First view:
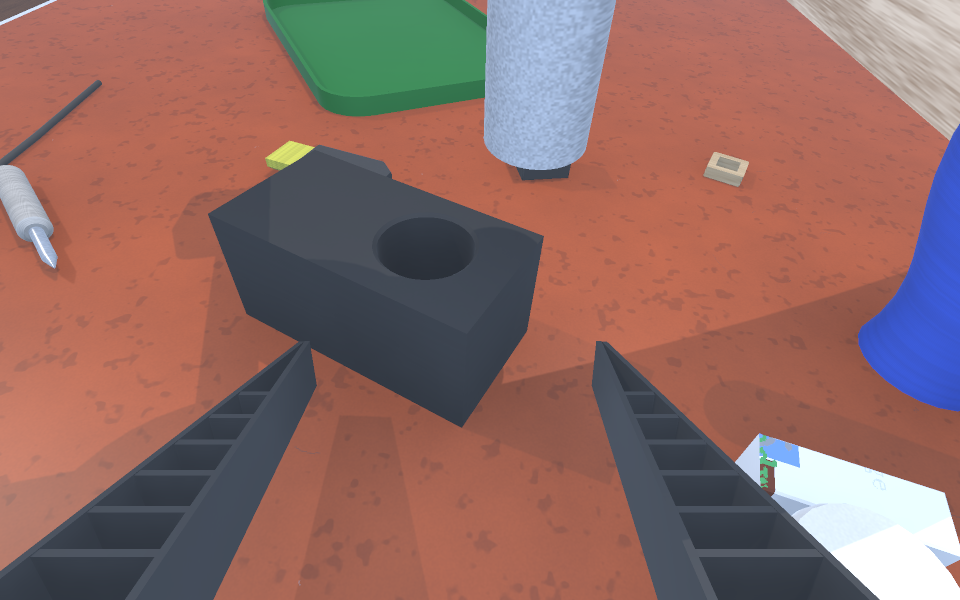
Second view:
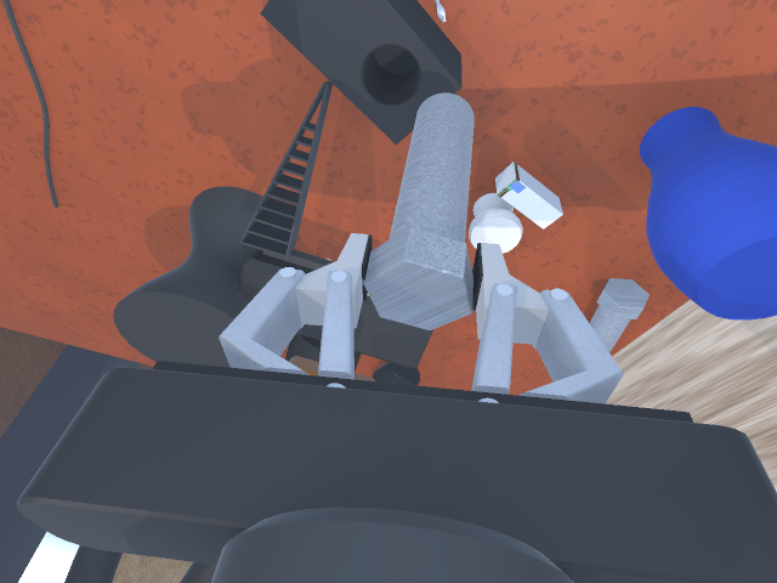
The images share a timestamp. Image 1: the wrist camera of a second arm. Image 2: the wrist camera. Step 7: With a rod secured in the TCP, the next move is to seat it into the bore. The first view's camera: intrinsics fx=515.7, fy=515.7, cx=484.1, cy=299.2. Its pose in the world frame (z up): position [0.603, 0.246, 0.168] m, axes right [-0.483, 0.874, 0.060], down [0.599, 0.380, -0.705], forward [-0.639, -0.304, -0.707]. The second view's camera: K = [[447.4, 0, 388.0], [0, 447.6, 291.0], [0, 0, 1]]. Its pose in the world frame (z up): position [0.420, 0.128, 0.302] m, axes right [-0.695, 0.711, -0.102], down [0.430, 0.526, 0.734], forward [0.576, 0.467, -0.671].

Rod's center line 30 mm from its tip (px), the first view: (549, 14)
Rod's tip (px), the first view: (535, 138)
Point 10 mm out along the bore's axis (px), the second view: (388, 86)
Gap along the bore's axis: 33.7 mm
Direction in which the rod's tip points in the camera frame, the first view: [-0.03, 0.64, 0.77]
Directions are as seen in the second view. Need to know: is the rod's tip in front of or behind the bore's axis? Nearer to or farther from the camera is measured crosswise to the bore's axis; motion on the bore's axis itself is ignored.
Behind
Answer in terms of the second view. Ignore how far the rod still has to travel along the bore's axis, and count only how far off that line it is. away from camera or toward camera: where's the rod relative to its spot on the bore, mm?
away from camera, 2.0 mm
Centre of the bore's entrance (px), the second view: (390, 77)
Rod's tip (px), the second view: (444, 120)
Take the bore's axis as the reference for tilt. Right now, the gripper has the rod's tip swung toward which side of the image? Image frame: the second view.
Right
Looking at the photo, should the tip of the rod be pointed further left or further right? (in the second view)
It should be pointed further left.
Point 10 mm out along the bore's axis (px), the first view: (425, 216)
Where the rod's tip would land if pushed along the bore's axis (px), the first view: (520, 241)
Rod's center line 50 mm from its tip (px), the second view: (434, 190)
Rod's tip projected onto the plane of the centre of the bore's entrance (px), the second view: (446, 89)
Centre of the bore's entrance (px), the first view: (426, 243)
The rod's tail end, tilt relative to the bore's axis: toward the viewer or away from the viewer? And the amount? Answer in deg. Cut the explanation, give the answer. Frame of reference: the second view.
Away, 4.6°
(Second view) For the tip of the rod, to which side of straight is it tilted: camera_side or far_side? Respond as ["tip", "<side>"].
["tip", "camera_side"]
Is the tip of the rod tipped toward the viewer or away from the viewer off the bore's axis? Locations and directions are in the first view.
Away
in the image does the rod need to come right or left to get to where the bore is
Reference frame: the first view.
left
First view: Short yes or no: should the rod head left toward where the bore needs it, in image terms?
Yes
